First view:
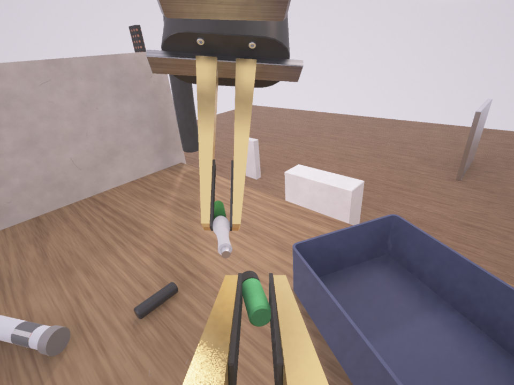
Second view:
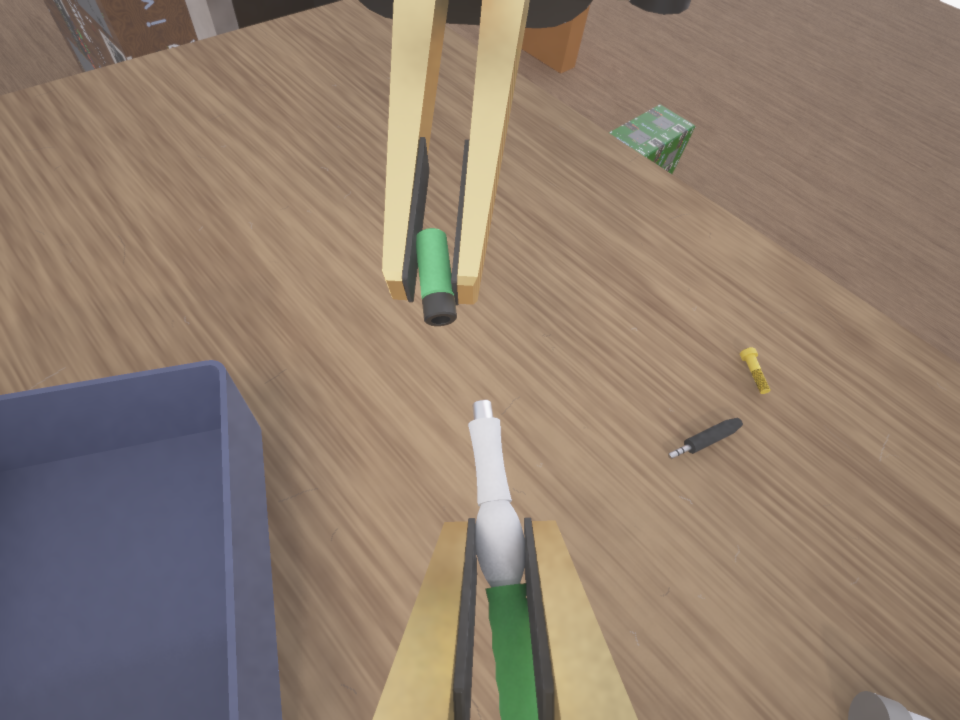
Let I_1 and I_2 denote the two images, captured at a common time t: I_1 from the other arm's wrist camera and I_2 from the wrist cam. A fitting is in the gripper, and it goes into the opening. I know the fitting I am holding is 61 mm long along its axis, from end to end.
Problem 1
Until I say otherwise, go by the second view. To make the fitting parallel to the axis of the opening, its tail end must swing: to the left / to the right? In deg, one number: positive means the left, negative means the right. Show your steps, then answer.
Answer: Tip at (481, 403)
50 mm back along its center line: (514, 652)
If it were straight, that would be at (515, 647)
The difference has a component of 2.8 px to the left
At about 5.19 px/mm, that's 2.8 / 5.19 = 0.5 mm
Its tail end leans asin(0.5 / 50) = 1° that way, so its tip points to the right
Answer: -1
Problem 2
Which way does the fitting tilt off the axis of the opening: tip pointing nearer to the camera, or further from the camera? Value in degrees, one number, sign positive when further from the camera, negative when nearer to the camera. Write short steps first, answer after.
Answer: Tip at (481, 403)
50 mm back along its center line: (514, 652)
If it were straight, that would be at (515, 647)
The difference has a component of 6.5 px nearer to the camera
At about 1.13 px/mm, that's 6.5 / 1.13 = 5.8 mm
Its tail end leans asin(5.8 / 50) = 7° that way, so its tip points further from the camera
Answer: 7
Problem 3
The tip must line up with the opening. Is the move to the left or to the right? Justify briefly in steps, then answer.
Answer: Tip at (481, 403), opening at (440, 320)
Gap along the axis ≈ 22.2 mm
Pushed straight in, it lands at (469, 315)
Its miss has a component of 28.9 px to the right
Scale that way ≈ 4.12 px/mm
Offset = 28.9 / 4.12 = 7.0 mm
Answer: left
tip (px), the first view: (225, 254)
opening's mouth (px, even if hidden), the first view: (248, 279)
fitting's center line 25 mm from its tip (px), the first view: (222, 230)
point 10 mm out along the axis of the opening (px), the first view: (244, 267)
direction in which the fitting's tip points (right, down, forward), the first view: [0.19, 0.34, -0.92]
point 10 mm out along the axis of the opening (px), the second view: (445, 358)
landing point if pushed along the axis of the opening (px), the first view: (231, 278)
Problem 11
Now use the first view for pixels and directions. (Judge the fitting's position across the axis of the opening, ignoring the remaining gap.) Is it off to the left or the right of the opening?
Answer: left
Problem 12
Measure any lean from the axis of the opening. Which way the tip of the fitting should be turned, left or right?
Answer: It should be turned to the right.
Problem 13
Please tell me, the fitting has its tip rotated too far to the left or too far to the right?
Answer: Too far to the left.
